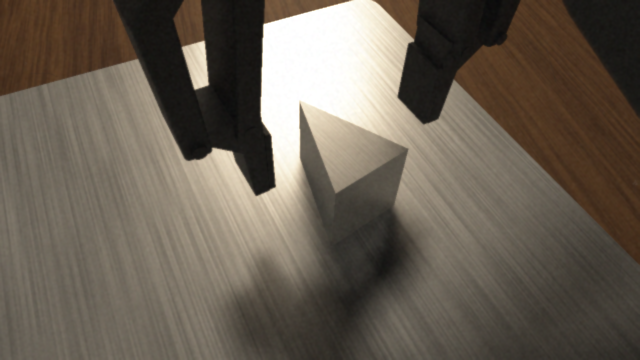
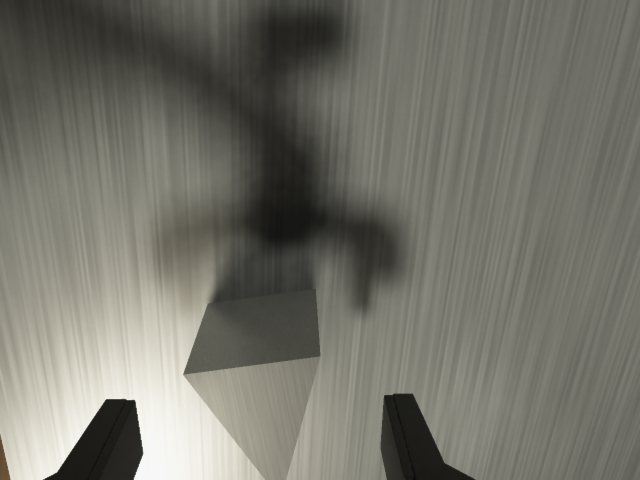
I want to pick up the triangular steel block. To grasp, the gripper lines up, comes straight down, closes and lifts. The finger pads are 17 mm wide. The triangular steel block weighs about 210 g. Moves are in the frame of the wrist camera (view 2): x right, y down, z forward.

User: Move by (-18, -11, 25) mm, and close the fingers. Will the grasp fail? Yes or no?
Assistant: No

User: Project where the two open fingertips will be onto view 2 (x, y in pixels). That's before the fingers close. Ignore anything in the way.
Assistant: (112, 360) and (315, 357)
